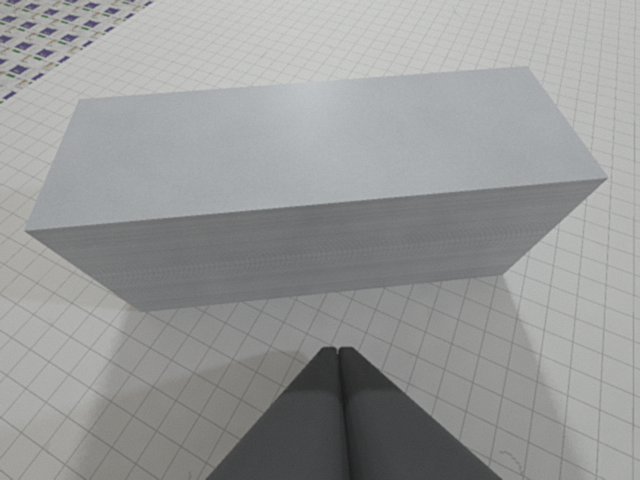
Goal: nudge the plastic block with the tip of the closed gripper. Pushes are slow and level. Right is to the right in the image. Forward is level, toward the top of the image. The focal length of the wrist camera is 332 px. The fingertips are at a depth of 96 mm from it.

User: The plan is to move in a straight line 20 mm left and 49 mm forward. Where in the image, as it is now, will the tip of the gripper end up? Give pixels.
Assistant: (279, 214)

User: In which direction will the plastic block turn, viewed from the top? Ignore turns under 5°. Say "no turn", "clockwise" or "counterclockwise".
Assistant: clockwise
